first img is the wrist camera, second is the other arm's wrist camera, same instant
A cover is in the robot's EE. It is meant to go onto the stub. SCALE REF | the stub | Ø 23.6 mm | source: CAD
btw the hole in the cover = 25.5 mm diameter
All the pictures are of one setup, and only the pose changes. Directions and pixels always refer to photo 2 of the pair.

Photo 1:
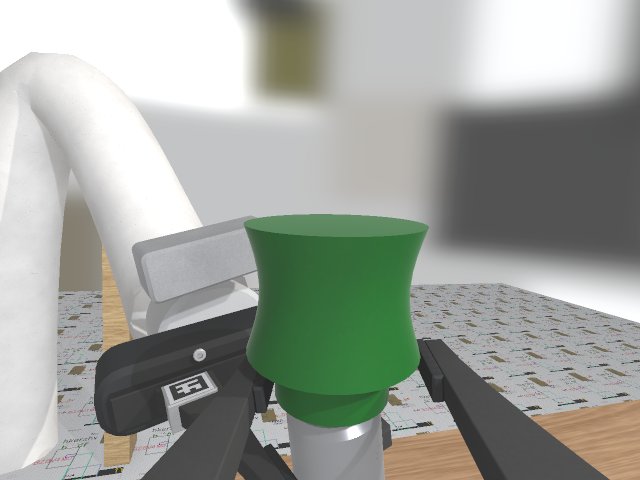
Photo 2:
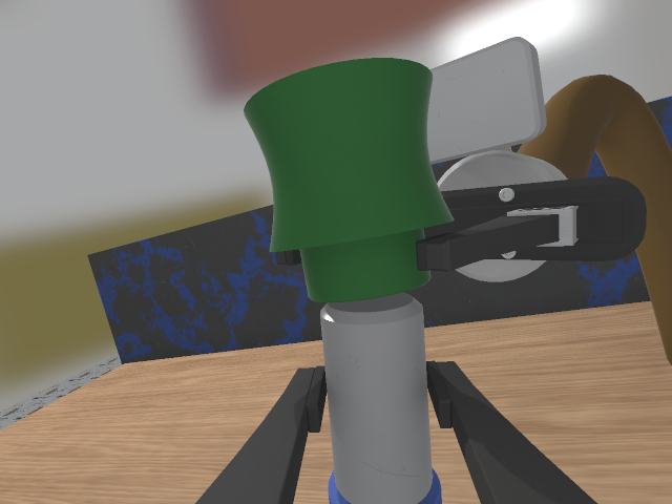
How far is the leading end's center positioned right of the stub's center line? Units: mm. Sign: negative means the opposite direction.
0.0
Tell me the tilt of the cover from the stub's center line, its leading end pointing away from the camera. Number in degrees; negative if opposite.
-2.6
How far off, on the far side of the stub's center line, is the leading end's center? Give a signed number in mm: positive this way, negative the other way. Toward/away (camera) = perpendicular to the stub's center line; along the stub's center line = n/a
0.0
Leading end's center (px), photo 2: (368, 286)

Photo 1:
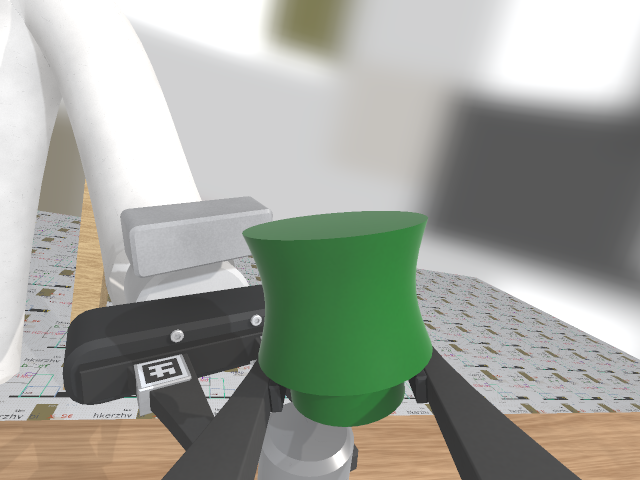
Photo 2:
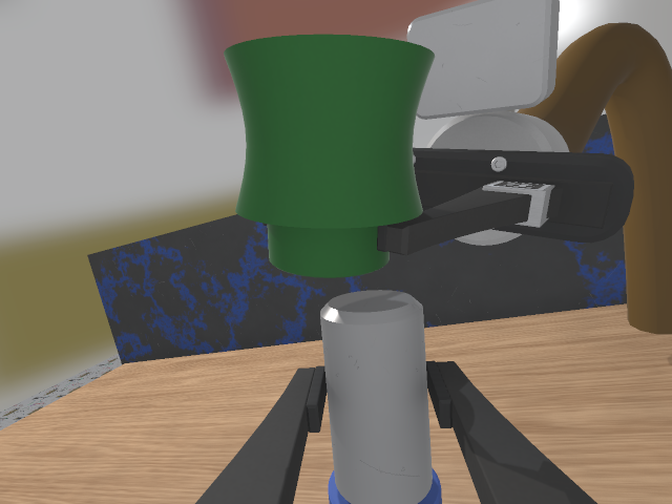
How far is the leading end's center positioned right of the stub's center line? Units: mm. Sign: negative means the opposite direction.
-8.7
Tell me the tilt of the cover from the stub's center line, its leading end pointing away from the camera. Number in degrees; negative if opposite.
10.5
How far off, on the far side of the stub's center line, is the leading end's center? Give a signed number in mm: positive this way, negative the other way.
3.1
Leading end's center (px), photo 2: (329, 256)

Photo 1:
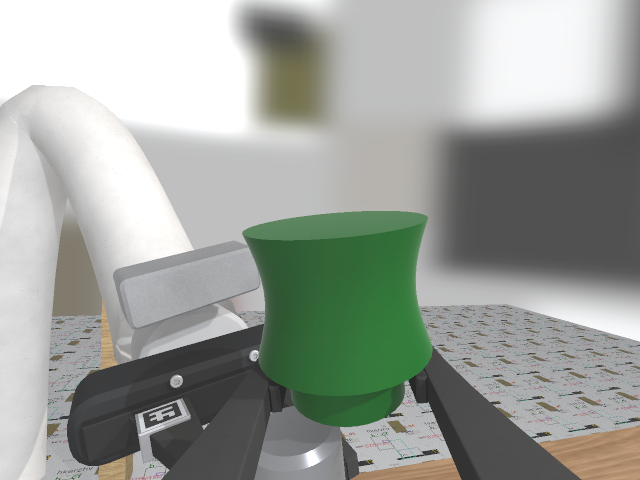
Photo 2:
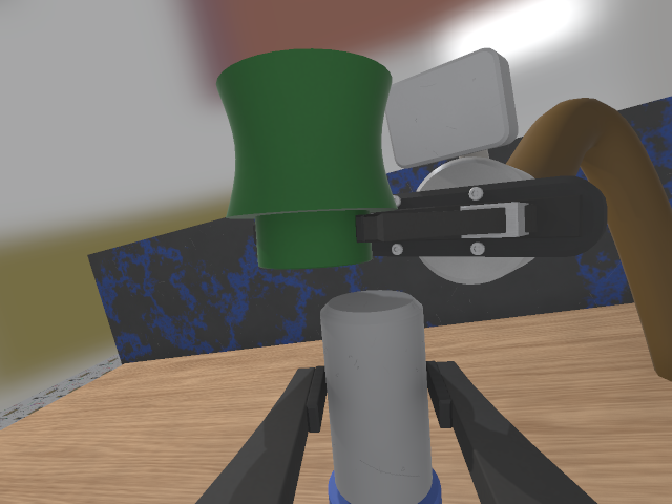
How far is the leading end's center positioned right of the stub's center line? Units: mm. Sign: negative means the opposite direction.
-12.2
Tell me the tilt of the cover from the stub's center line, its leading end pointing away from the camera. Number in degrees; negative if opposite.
-3.2
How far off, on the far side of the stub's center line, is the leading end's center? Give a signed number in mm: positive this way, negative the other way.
7.7
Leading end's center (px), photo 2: (315, 262)

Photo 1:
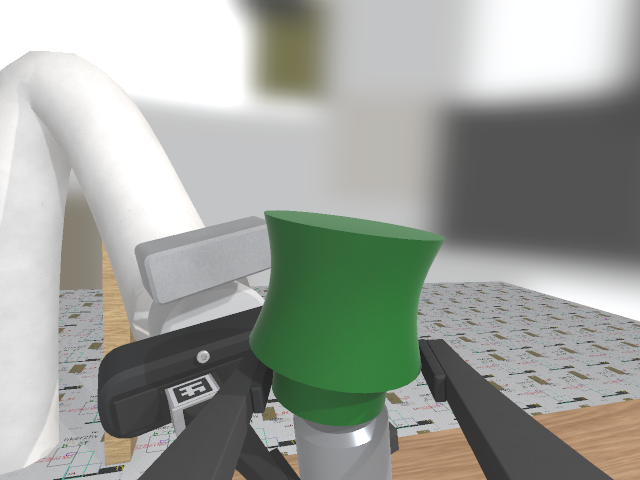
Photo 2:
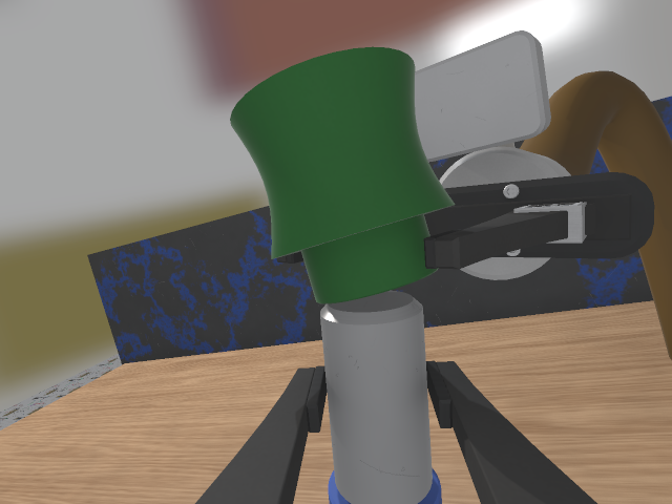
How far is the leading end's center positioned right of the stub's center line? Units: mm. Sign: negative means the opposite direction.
1.7
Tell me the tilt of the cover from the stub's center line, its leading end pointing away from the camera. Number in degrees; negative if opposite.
-4.6
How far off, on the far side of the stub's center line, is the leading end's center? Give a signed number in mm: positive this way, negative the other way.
-2.0
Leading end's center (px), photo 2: (376, 284)

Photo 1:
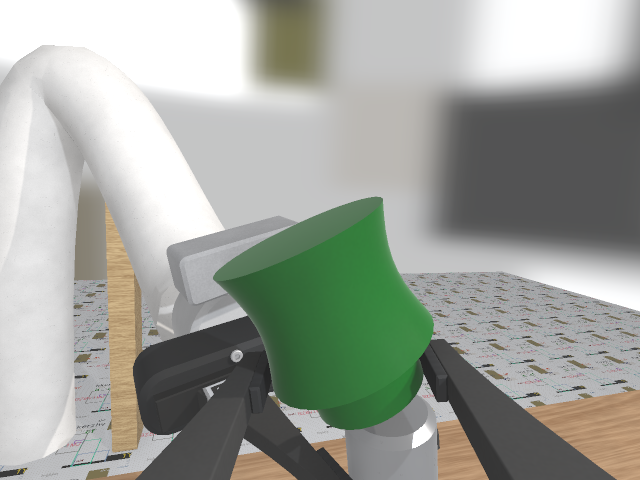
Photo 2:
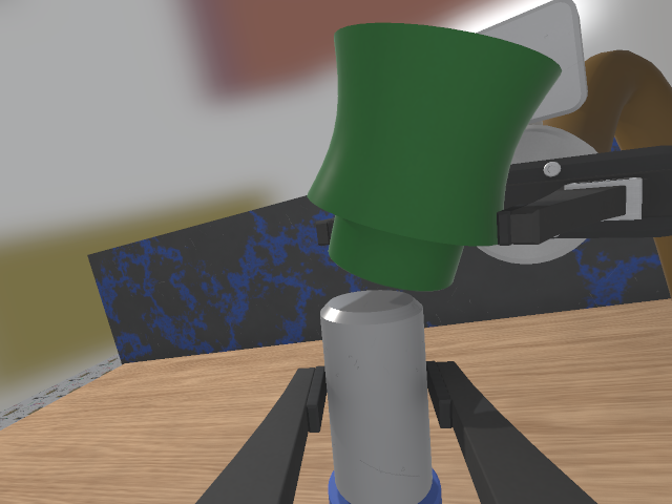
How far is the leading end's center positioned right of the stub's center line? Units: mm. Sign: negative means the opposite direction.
5.0
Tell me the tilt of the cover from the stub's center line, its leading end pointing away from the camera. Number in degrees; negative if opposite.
10.3
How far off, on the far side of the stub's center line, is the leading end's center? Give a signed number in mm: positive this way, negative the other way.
-0.9
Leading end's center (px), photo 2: (389, 263)
